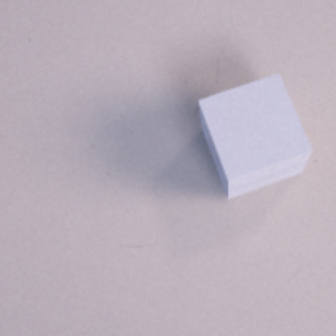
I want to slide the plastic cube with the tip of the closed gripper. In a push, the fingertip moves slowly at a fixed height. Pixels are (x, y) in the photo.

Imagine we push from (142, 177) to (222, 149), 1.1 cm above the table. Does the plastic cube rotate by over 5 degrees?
No.

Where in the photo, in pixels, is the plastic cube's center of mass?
(252, 138)

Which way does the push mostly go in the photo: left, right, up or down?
right
